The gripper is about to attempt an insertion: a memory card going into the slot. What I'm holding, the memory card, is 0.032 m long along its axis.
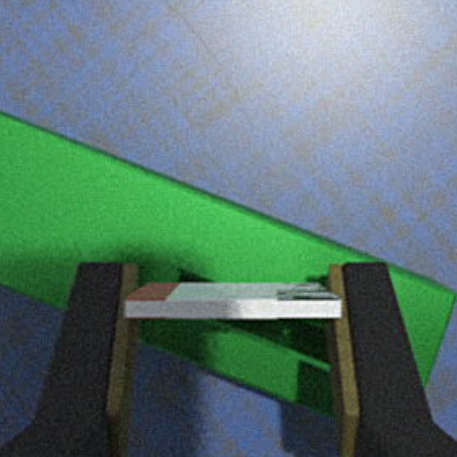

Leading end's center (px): [232, 290]
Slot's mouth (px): [261, 322]
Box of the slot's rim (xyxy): [169, 273, 353, 371]
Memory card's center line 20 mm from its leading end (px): [232, 300]
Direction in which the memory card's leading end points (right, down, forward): [0.00, 0.20, 0.98]
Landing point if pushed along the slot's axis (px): [232, 290]
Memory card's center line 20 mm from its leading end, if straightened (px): [232, 312]
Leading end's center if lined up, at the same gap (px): [261, 322]

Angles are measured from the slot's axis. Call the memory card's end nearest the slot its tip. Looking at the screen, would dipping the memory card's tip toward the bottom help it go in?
No

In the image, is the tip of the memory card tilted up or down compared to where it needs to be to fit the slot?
down

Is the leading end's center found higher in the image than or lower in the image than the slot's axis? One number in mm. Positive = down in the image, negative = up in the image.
-4.3

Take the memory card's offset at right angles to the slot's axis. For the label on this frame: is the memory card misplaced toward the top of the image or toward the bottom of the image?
Top

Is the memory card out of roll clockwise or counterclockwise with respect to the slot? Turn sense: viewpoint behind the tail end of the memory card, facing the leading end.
Counterclockwise

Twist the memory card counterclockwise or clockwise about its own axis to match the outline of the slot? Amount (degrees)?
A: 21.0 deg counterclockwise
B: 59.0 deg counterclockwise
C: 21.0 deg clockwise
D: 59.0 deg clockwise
C
